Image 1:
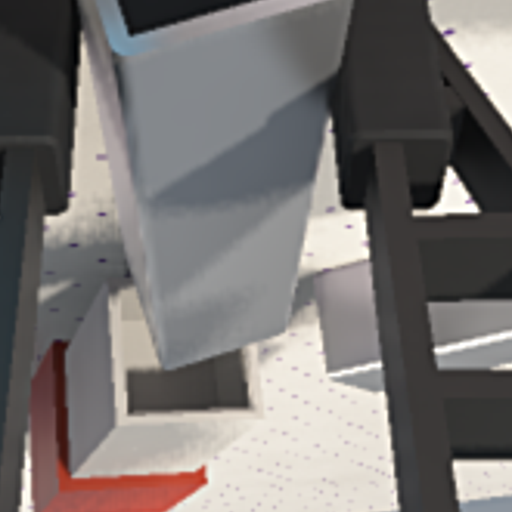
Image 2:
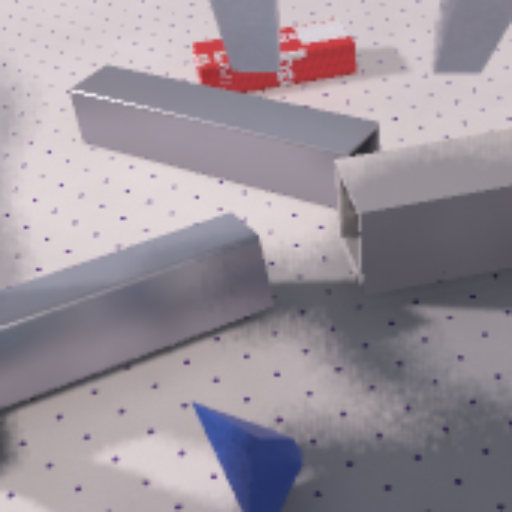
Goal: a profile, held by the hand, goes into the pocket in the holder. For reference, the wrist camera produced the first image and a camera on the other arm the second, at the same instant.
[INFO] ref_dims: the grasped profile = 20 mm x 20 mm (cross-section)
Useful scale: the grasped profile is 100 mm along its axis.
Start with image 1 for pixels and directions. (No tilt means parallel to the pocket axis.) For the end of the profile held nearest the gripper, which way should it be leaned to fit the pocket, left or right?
right

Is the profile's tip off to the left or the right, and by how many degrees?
The right, 14°

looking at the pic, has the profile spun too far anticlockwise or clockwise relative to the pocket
anticlockwise

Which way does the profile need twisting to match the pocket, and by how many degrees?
Clockwise, 13°

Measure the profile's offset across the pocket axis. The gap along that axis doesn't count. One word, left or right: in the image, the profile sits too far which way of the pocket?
left

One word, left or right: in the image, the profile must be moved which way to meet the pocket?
right

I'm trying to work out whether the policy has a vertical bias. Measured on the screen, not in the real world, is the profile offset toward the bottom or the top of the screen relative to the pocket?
Top

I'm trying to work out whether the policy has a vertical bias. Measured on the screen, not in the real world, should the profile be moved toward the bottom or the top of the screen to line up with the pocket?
Bottom

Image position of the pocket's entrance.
[185, 347]

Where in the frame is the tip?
[205, 290]

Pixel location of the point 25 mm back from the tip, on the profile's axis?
[204, 235]

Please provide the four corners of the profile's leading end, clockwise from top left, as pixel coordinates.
[123, 249], [246, 212], [290, 331], [162, 372]

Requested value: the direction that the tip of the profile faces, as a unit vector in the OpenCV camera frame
[0.02, 0.43, 0.90]

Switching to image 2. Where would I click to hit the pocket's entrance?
[348, 227]

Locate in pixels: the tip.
[252, 258]

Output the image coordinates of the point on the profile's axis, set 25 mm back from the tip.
[158, 292]

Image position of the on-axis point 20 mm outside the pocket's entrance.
[271, 241]

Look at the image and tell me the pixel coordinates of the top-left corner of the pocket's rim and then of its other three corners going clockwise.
[337, 170], [357, 215], [360, 284], [341, 237]

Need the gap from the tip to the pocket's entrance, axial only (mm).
25.5

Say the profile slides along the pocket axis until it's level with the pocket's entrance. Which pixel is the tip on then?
[351, 240]

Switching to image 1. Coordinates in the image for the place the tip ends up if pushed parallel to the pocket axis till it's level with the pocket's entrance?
[169, 335]

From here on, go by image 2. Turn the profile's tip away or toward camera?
toward

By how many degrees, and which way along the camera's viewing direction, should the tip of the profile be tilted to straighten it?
11° toward the camera
